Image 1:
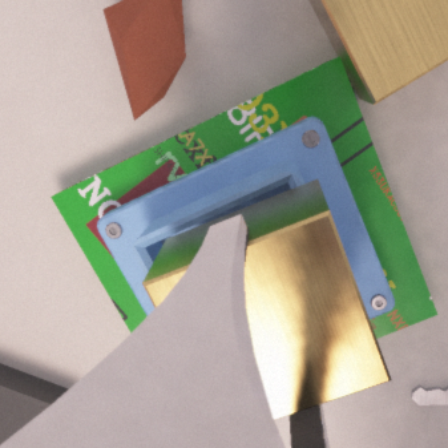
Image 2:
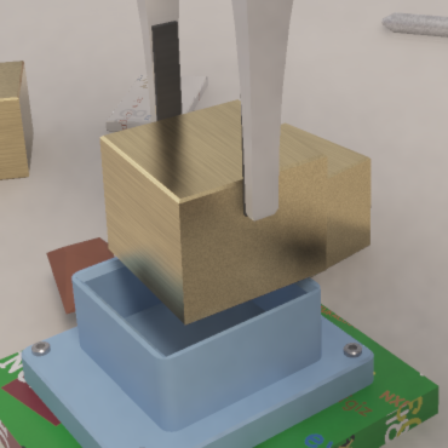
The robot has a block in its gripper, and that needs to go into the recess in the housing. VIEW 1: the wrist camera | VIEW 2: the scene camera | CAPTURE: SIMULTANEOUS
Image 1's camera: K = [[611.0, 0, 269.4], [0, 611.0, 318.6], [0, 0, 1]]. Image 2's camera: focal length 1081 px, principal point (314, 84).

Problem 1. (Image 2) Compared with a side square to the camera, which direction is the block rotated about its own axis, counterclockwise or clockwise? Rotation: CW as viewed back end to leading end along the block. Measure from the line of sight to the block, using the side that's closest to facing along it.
counterclockwise
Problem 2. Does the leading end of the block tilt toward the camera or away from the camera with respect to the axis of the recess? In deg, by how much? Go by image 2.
away, 1°
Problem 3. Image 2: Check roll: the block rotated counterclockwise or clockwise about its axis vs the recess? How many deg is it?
clockwise, 3°
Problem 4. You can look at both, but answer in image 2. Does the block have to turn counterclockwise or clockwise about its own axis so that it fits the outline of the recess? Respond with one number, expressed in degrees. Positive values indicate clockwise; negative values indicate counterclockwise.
-3
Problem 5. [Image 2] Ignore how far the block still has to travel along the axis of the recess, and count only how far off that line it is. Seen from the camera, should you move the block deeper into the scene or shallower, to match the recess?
Shallower
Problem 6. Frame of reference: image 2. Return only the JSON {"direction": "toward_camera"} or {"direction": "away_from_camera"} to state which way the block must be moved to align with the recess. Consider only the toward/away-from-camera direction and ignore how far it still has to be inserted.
{"direction": "toward_camera"}
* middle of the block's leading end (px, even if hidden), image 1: (271, 280)
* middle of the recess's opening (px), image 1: (248, 286)
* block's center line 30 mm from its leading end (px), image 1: (271, 320)
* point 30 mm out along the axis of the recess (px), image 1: (242, 324)
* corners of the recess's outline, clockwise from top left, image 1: (143, 249), (288, 183), (349, 323), (213, 377)
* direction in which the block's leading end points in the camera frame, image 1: [0.00, -0.40, 0.92]
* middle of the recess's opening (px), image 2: (194, 281)
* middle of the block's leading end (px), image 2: (215, 261)
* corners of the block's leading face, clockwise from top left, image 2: (112, 251), (240, 208), (322, 272), (186, 325)
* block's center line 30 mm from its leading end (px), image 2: (212, 171)
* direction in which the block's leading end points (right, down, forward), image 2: [-0.01, 0.92, 0.39]
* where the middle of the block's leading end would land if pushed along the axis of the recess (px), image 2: (216, 272)
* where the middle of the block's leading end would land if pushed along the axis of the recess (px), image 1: (271, 276)
